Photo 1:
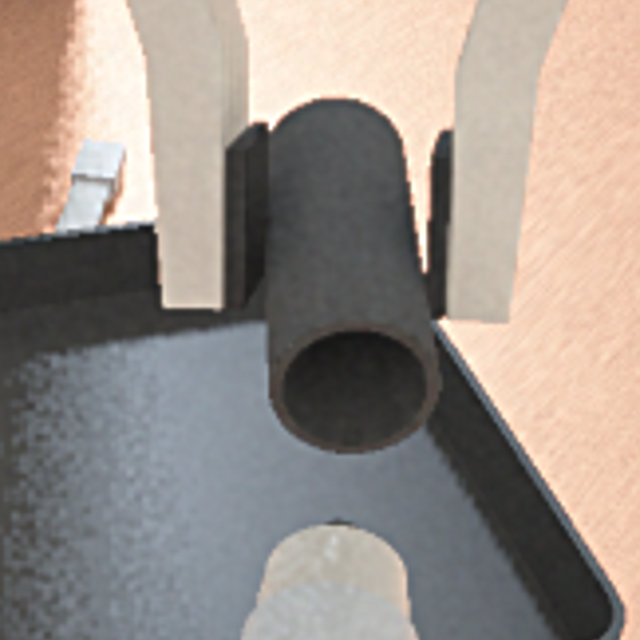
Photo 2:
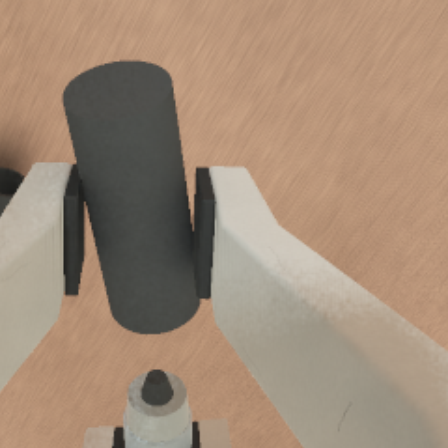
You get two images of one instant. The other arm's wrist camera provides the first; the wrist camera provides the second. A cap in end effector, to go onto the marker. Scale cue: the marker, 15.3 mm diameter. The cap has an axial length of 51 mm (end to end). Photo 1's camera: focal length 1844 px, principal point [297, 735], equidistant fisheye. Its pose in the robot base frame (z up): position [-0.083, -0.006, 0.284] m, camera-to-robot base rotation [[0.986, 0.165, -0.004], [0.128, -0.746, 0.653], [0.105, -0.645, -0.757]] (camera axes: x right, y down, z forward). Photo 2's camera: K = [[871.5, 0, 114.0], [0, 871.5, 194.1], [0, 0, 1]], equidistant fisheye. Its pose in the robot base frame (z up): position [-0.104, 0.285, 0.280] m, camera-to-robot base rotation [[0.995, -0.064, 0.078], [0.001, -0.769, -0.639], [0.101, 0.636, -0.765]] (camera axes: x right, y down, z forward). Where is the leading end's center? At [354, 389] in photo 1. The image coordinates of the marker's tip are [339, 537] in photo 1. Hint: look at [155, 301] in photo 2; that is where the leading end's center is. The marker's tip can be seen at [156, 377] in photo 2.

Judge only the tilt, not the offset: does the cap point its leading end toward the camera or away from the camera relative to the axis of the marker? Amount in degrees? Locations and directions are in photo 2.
toward, 0.4°

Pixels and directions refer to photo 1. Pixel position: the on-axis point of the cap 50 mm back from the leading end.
[334, 164]

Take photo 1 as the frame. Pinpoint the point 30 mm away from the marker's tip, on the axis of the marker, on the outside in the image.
[354, 360]

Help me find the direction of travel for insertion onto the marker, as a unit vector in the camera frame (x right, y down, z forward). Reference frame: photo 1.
[-0.07, 0.74, -0.67]

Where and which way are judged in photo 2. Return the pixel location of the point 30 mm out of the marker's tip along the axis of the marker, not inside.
[153, 283]

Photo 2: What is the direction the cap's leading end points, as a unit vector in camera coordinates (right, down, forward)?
[0.16, 0.78, 0.61]

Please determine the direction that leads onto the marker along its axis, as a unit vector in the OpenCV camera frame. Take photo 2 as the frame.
[0.05, 0.78, 0.63]

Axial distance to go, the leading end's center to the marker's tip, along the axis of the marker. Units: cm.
2.47 cm

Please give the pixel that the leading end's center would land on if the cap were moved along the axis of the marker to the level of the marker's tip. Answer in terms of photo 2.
[157, 376]

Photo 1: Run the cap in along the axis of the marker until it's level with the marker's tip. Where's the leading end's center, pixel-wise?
[342, 537]

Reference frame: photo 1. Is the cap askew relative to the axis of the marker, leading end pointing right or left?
right
